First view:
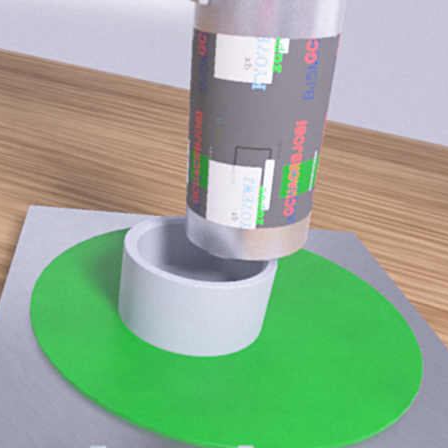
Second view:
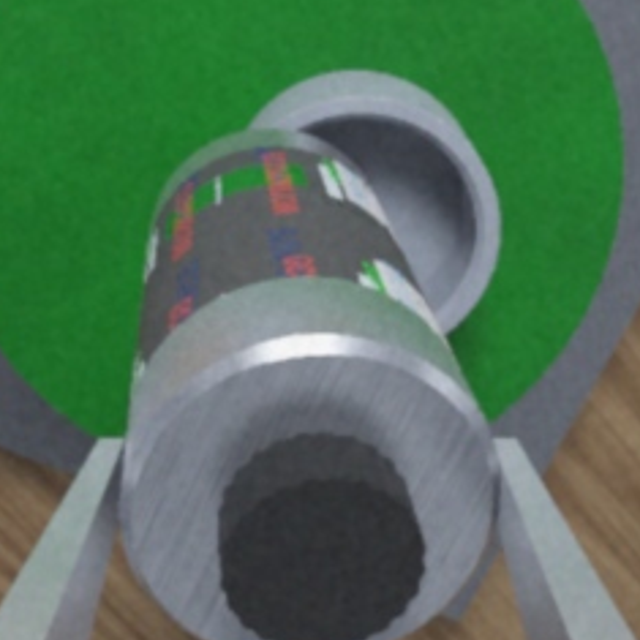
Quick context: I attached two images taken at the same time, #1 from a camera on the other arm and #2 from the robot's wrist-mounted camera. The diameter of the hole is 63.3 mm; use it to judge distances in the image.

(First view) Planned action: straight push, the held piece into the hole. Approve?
No. Swing the held piece's tail end 6 deg to the right, pivoting on its leading end. Shift the held piece 20.1 mm to the left and 14.4 mm nearer to the camera. Then slide it straight in.
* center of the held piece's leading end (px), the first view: (244, 234)
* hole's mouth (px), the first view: (201, 247)
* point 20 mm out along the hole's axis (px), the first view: (207, 209)
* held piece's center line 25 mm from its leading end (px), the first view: (249, 187)
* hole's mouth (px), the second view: (359, 235)
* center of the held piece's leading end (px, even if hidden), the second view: (266, 237)
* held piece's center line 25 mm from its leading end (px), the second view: (273, 275)
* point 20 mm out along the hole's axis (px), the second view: (363, 261)
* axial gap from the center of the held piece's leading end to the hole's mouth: 4.6 mm
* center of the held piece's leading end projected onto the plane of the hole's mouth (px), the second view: (267, 231)
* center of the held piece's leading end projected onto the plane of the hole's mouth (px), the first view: (243, 242)
